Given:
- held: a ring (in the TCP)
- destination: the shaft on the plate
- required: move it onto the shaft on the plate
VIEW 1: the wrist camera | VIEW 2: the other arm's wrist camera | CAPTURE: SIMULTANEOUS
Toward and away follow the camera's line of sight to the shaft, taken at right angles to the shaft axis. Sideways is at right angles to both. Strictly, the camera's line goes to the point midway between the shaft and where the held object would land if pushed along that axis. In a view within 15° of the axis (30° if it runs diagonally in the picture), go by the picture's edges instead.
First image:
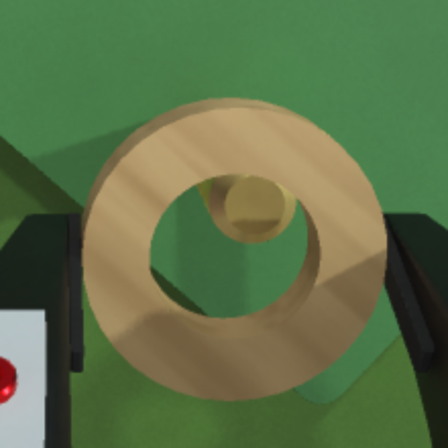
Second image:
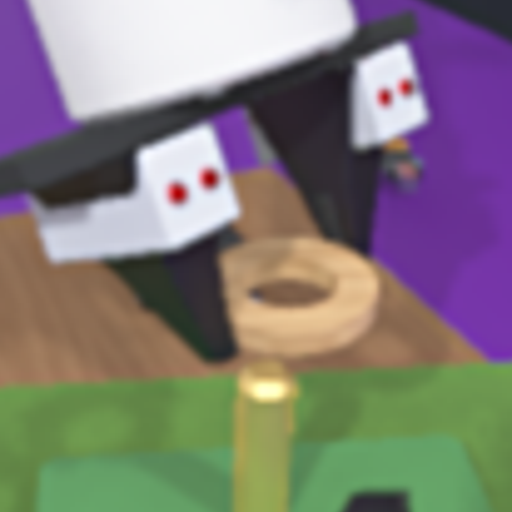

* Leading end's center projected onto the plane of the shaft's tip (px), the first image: (209, 206)
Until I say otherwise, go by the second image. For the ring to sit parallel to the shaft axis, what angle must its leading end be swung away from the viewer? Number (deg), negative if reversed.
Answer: 0
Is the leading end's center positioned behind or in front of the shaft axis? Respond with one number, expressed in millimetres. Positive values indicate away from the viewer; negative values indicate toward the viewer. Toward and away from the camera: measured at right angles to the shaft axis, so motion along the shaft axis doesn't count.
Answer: 5.1
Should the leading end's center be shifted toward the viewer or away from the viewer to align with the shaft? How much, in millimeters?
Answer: 5.1 mm toward
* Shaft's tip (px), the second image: (267, 371)
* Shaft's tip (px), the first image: (255, 205)
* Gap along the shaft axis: 14.2 mm
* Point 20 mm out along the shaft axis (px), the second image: (271, 293)
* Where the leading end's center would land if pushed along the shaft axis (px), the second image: (285, 358)
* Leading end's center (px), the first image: (225, 240)
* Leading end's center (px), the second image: (289, 304)
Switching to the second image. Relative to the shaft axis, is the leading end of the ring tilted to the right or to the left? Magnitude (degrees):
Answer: 3° right
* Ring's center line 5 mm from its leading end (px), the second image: (289, 284)
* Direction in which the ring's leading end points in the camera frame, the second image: [-0.01, 0.85, 0.52]
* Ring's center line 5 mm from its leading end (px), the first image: (233, 255)
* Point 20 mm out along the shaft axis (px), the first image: (287, 254)
